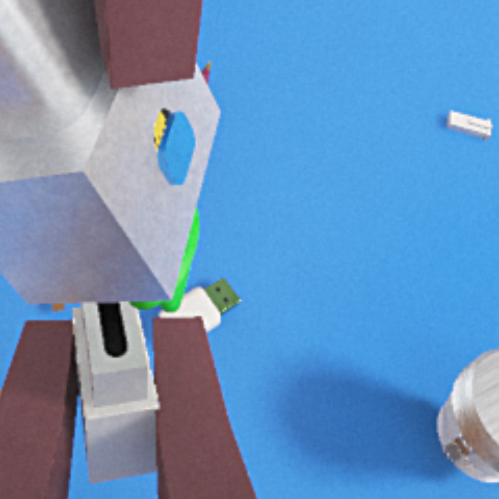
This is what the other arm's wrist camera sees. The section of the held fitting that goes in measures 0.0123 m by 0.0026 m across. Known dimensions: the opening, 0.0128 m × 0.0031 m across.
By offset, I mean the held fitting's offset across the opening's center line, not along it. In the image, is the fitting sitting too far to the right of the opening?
Yes
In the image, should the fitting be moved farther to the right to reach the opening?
No
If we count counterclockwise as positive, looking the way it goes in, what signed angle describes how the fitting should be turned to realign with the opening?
27.8°
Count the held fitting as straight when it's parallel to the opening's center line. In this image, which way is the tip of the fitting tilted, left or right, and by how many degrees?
Right, 24.9 degrees
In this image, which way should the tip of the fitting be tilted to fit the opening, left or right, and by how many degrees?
Left, 24.9 degrees
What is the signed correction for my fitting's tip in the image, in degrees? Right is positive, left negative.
-24.9°
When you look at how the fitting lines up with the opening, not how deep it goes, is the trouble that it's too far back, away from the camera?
No
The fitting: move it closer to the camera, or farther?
Farther
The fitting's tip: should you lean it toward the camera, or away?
toward
